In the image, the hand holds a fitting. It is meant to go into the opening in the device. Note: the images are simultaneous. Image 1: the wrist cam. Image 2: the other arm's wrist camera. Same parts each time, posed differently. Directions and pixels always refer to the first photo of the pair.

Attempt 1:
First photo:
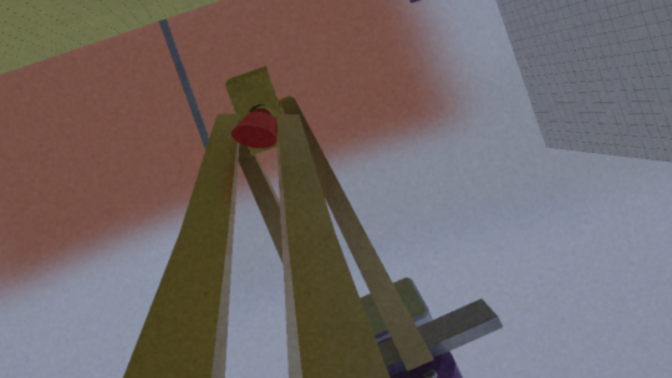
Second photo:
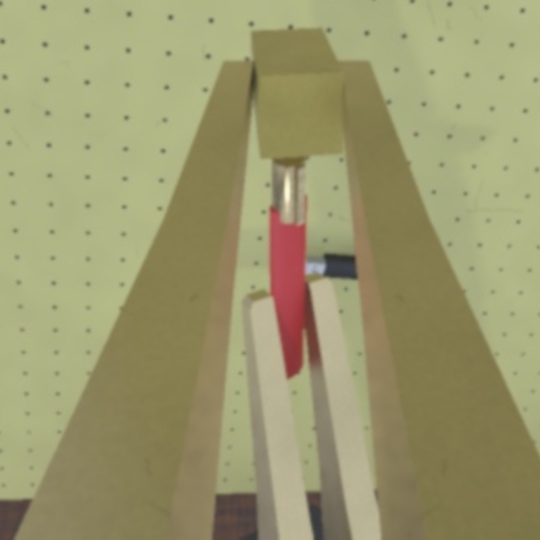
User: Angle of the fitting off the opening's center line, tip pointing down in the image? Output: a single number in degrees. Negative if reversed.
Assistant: 7
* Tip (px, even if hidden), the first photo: [262, 116]

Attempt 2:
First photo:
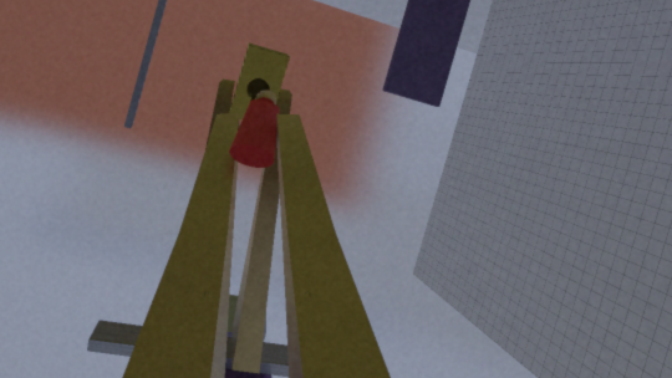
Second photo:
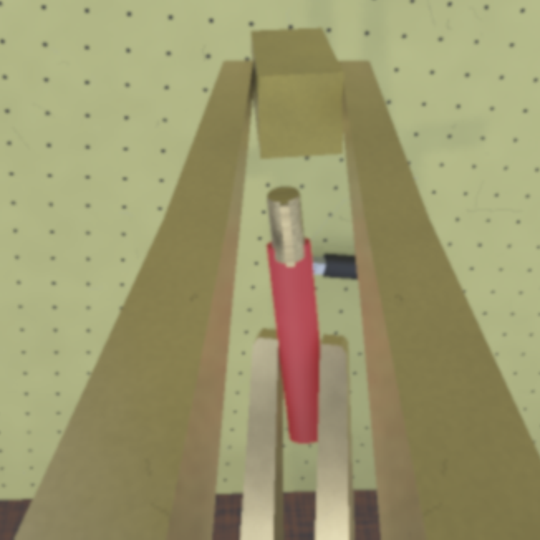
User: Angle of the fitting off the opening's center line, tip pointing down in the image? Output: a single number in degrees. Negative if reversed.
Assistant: -1
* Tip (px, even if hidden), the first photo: [266, 100]

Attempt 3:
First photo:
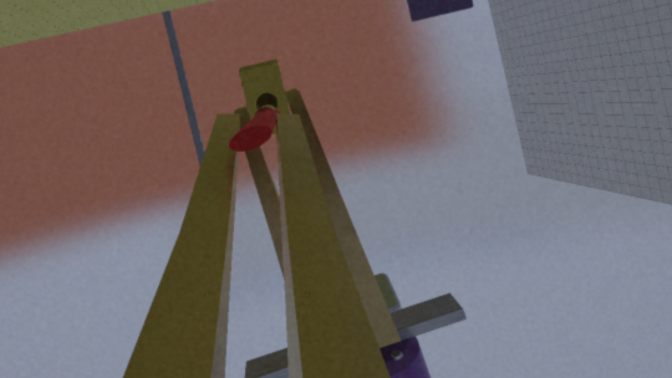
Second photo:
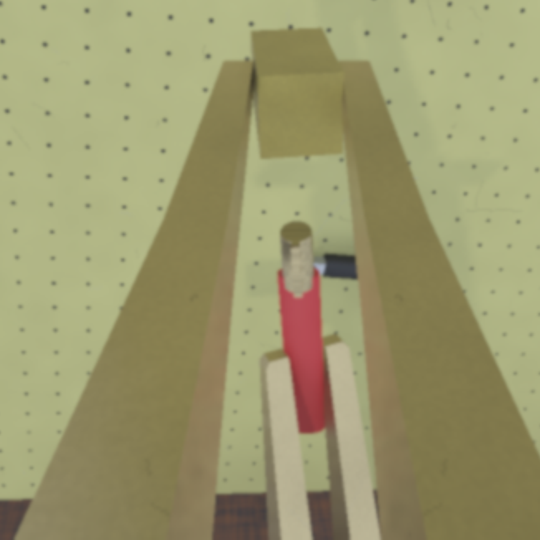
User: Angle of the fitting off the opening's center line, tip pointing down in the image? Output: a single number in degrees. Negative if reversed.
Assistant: 6
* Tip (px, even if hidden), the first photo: [268, 115]
